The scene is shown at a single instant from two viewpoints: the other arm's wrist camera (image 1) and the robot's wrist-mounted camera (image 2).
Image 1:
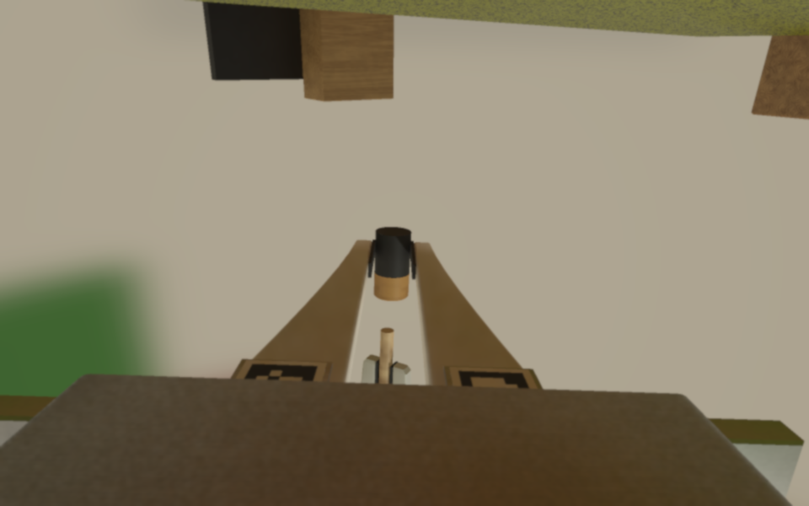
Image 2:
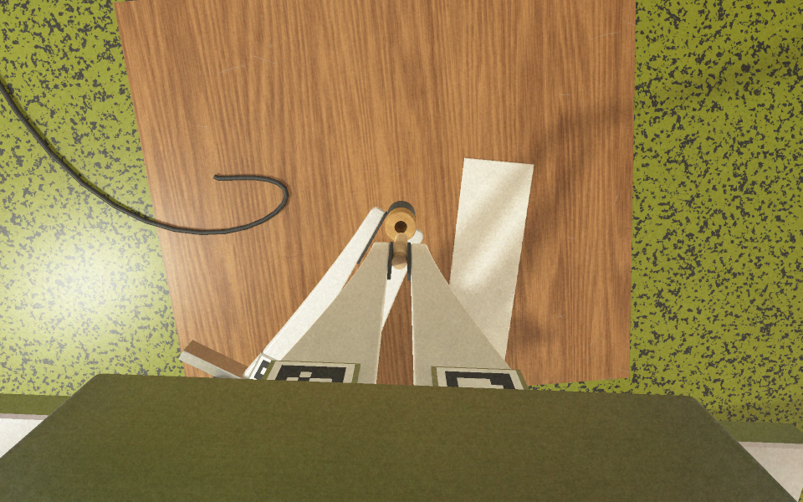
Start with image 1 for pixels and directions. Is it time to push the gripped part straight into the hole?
No. Tilt the gripped part's rear end 2 degrees further from the camera, pivoting on its tip. Move the gripped part 0.9 mm to the right and 0.9 mm further from the camera. Then guide it straight in.
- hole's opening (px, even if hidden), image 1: (391, 294)
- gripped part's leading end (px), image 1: (387, 330)
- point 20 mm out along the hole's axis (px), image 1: (389, 341)
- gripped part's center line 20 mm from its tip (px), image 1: (385, 375)
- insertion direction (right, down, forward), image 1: [0.04, -0.95, -0.31]
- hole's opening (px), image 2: (400, 227)
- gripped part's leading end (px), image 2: (401, 238)
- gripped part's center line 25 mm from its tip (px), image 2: (399, 259)
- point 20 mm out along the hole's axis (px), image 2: (400, 239)
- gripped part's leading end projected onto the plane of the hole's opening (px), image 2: (401, 230)
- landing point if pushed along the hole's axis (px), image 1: (388, 295)
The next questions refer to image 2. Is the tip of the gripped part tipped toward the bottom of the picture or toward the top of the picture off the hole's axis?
up
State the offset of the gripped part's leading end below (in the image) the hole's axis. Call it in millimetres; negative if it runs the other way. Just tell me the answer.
1.3
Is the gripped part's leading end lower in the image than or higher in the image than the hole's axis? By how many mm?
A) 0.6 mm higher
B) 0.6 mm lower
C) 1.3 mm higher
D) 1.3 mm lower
D
